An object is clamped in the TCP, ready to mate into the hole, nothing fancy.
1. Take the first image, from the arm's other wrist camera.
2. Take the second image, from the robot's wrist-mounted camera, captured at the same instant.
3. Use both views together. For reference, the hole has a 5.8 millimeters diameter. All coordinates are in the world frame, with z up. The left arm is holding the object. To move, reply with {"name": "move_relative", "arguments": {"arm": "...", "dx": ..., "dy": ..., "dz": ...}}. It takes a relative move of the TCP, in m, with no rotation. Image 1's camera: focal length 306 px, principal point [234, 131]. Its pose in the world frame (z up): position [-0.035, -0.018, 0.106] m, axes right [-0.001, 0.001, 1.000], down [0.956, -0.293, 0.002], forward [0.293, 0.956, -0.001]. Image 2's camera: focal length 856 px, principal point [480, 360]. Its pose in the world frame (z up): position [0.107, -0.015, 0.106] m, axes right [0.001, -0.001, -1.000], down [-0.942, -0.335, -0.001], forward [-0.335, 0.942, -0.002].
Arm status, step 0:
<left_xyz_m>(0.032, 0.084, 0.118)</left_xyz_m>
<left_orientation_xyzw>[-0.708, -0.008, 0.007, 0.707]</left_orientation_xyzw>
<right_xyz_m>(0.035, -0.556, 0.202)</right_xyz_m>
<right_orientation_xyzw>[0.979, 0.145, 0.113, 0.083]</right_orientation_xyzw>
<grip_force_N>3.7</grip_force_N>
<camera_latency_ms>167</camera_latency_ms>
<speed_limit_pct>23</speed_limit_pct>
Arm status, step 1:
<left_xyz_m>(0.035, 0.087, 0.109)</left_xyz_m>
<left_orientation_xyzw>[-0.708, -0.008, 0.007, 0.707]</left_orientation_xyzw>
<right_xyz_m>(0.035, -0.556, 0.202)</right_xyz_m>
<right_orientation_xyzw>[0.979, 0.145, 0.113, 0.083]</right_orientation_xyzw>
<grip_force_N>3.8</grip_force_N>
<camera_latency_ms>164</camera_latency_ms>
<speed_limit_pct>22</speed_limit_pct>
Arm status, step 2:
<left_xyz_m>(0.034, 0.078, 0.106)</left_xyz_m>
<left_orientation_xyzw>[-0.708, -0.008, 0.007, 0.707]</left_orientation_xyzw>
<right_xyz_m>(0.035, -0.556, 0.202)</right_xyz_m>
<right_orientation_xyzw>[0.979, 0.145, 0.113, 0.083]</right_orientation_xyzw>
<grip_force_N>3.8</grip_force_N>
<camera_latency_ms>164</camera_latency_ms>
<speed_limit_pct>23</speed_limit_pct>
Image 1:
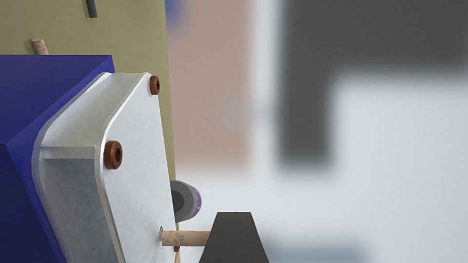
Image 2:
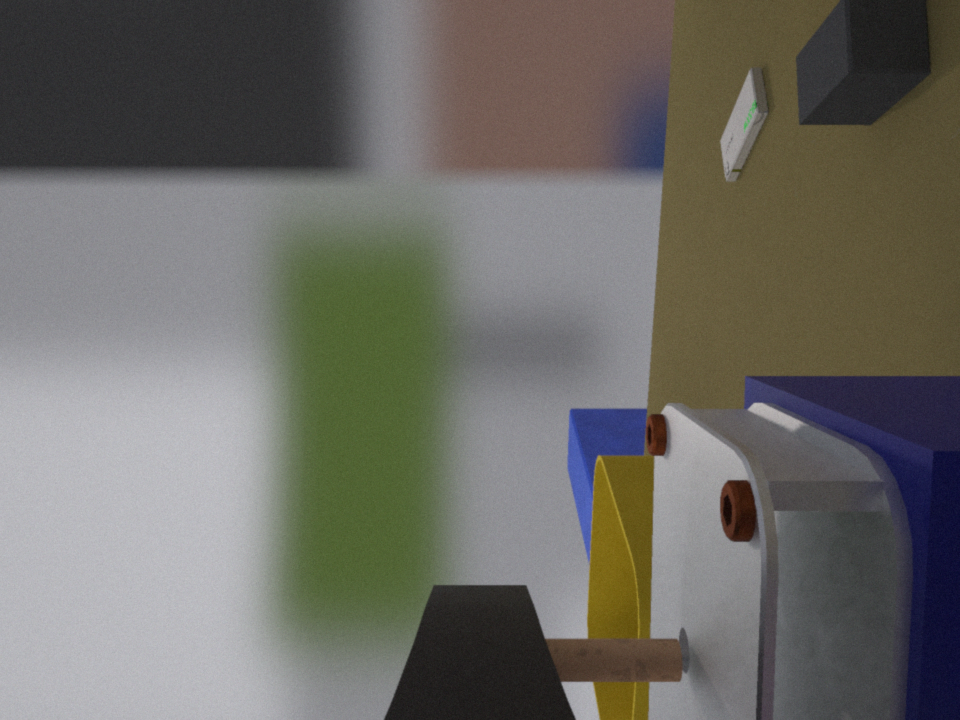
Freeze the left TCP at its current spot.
{"name": "move_relative", "arguments": {"arm": "left", "dx": 0.000, "dy": 0.000, "dz": 0.000}}

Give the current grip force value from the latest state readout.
3.8 N

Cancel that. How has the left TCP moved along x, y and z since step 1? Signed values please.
(-0.001, -0.009, -0.003)

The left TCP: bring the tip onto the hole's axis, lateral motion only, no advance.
{"name": "move_relative", "arguments": {"arm": "left", "dx": 0.000, "dy": 0.002, "dz": 0.000}}
